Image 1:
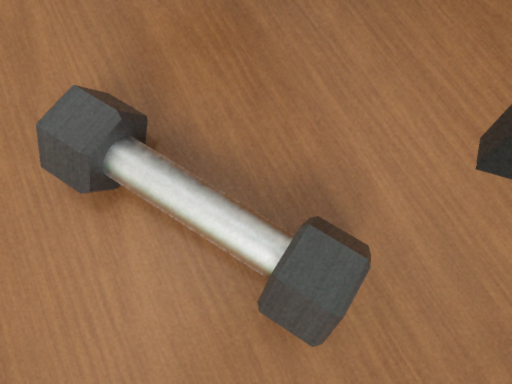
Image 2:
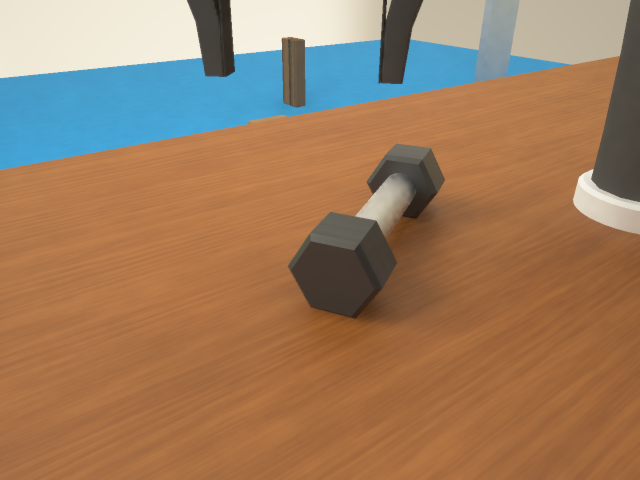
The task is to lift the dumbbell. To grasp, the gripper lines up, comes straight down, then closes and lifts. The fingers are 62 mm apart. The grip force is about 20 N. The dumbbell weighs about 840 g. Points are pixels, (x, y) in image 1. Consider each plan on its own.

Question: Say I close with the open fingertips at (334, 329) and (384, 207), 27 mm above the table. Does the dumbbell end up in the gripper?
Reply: No

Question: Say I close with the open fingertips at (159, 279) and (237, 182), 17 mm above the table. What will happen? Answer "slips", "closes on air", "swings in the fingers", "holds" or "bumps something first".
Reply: holds

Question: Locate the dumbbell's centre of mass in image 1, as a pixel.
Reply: (197, 204)

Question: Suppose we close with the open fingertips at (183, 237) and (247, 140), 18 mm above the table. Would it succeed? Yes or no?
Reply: Yes

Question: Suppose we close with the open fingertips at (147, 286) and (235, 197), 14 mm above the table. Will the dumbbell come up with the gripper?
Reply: Yes.

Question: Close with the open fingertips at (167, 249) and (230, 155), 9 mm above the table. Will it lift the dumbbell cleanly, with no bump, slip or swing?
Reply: Yes.
